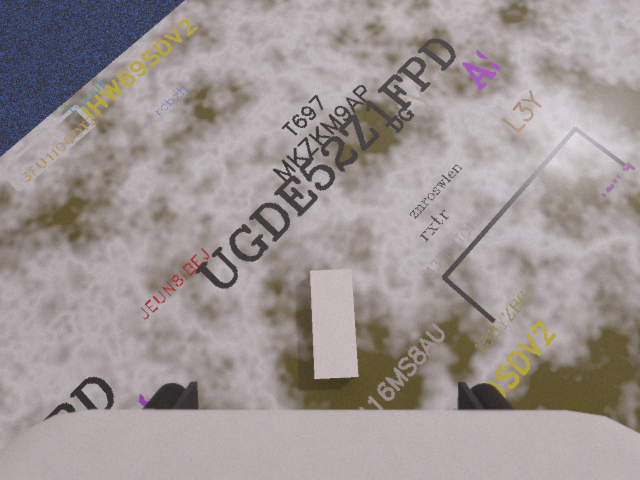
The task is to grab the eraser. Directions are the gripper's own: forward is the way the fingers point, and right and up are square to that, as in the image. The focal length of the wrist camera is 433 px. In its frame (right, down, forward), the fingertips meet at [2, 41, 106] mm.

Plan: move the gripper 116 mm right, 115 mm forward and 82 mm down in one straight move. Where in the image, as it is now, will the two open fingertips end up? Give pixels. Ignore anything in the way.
[488, 448] and [609, 448]

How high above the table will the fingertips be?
11 mm

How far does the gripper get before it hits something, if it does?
All the way

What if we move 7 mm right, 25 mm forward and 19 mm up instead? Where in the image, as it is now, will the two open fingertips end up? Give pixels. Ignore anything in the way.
[245, 306] and [458, 305]

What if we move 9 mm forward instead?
[208, 392] and [446, 393]
